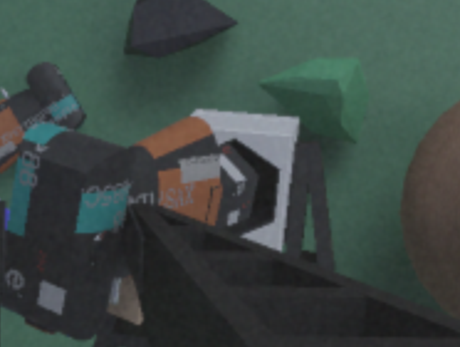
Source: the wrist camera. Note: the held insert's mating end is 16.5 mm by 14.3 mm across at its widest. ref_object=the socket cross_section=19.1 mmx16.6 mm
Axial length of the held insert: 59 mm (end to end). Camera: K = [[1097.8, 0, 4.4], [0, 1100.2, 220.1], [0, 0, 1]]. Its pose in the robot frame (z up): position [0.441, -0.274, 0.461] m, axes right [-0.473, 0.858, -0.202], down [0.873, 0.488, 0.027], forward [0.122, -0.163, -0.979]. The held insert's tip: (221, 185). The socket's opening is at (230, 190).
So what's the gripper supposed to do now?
Swing the held insert's tail end 20 deg to the right, pivoting on its tip. Roll it 7 deg anticlockwise, as seen from its tail end. Shift the held insert 1.0 mm to the right and 2.2 mm toward the bottom of the picture. Then guide it straight in.

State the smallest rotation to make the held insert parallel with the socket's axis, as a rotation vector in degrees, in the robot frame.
[-18, -7, 4]

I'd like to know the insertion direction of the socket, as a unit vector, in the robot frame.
[-0.23, 0.00, -0.97]

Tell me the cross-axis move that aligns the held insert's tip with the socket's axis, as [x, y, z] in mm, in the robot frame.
[1.5, 1.8, -0.4]
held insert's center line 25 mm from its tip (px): (154, 204)
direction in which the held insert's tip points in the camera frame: [0.61, -0.16, 0.77]
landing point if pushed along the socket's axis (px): (225, 179)
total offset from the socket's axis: 2.4 mm
